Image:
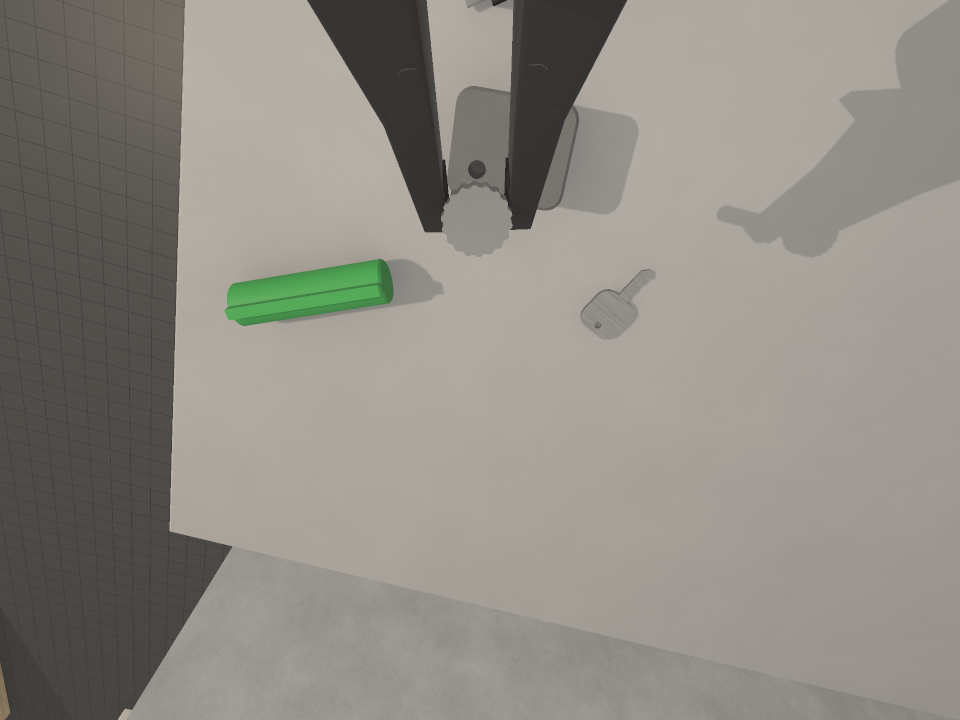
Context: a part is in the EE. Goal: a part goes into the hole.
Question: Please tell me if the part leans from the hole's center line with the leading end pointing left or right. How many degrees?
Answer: 3 degrees left

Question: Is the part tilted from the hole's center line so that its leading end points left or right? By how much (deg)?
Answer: 3 degrees left

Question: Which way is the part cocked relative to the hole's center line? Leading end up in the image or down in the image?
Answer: up
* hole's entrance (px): (476, 169)
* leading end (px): (475, 191)
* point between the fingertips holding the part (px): (477, 221)
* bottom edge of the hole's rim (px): (477, 178)
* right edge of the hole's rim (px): (485, 169)
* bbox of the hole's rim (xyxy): [468, 160, 485, 178]
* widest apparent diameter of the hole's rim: 19 px
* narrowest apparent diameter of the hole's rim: 18 px
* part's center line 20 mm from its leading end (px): (476, 206)
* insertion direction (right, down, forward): [0.04, -0.44, 0.90]
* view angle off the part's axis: 12 degrees
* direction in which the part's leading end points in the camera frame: [-0.01, -0.50, 0.87]
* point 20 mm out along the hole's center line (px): (474, 174)

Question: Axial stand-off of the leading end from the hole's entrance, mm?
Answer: Unclear when looking along the axis: roughly 54 to 81 mm. A side view would help.
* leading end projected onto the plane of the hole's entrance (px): (484, 167)
